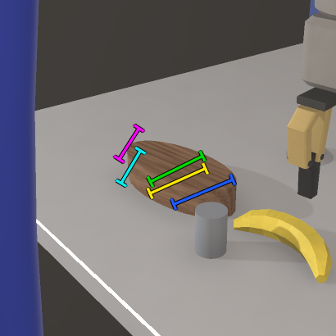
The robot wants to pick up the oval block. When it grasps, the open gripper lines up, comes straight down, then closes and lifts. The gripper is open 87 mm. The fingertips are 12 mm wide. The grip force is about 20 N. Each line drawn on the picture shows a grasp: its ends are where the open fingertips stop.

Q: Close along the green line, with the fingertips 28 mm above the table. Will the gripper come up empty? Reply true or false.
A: false
